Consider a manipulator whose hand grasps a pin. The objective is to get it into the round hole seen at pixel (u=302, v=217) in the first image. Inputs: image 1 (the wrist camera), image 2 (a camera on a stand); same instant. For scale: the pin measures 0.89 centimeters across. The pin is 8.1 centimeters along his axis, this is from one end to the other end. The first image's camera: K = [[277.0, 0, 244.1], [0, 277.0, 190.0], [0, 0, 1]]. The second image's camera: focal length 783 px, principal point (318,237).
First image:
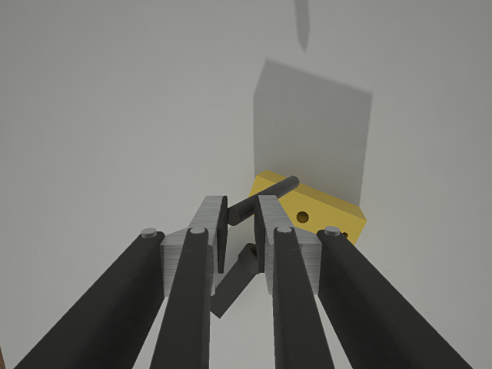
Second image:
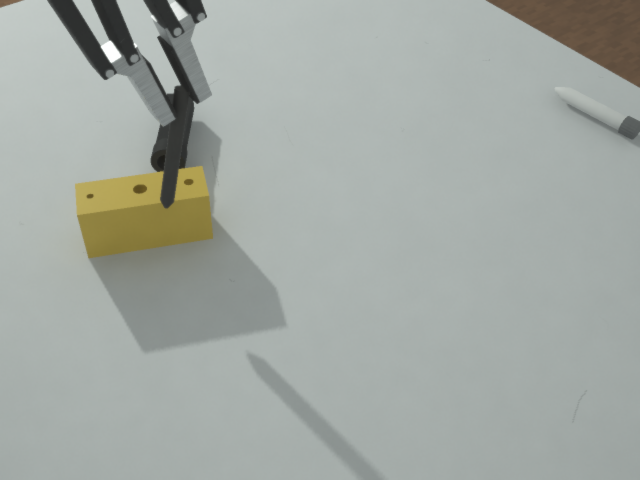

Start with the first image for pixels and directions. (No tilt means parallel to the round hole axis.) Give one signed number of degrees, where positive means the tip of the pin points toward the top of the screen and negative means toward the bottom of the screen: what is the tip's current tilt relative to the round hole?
4
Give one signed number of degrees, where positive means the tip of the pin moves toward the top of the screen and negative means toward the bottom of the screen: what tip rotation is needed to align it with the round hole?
-4
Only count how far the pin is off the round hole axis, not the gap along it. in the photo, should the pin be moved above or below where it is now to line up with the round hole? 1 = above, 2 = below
2
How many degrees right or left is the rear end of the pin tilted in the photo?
16° left.
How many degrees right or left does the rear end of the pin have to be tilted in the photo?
16° right.
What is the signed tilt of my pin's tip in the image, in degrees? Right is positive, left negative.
16°
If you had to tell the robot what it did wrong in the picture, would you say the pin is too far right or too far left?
I'd say it's too far left.
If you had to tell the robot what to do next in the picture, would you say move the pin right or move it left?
I'd say move it right.
